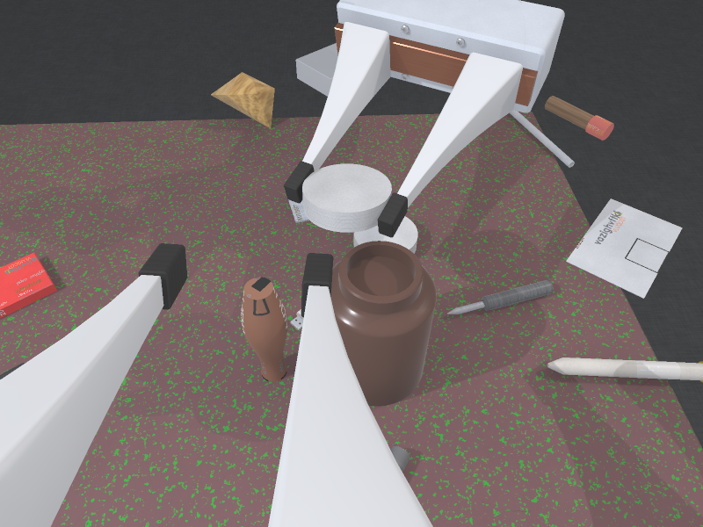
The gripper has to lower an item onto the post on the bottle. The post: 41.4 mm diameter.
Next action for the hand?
Tilt the item's upper end 6.5° toward the camera, pivoting on its bottom. Move the item 18.1 mm right and 35.6 mm toward the camera. Then slide it straight on.
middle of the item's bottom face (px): (347, 206)
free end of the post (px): (380, 269)
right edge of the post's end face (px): (421, 270)
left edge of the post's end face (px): (340, 268)
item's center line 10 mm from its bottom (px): (347, 190)
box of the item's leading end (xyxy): [303, 183, 390, 232]
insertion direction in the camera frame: [0.00, 0.68, 0.73]
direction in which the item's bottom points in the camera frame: [0.00, 0.76, 0.65]
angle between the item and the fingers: 71.2°
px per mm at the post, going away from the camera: 1.5
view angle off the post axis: 42.2°
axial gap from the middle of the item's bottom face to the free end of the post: 9.0 mm
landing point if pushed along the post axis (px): (347, 219)
